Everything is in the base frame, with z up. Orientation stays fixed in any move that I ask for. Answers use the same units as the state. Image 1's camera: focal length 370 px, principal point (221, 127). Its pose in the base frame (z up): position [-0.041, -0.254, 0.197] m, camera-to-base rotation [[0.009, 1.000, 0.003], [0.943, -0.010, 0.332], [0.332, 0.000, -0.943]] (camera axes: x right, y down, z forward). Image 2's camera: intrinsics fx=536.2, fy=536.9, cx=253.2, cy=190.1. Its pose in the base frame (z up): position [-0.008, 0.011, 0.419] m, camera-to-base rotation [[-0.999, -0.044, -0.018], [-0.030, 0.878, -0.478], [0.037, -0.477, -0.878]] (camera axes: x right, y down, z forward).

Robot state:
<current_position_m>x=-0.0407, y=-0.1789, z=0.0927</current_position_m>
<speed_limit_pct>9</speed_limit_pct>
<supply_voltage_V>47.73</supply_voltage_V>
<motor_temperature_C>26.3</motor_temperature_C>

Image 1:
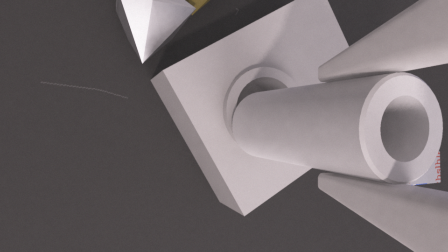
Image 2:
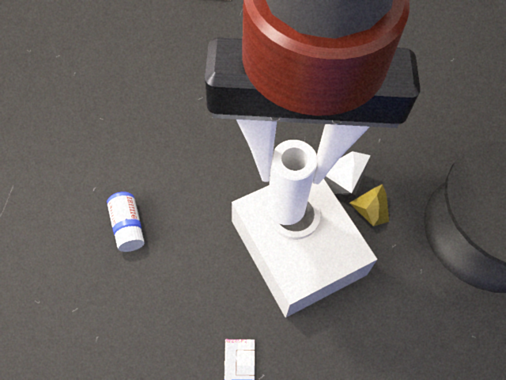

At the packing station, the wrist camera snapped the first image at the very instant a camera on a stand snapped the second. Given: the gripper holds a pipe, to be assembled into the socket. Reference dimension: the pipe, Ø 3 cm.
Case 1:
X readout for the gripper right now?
-0.0407
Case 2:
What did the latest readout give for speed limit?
9%
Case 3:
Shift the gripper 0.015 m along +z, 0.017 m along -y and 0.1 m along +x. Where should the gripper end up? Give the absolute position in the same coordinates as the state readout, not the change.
x=0.0593, y=-0.1959, z=0.1077
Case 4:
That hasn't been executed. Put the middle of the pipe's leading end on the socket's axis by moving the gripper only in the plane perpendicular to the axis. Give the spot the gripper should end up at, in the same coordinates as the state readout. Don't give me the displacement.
x=-0.0474, y=-0.1750, z=0.0927
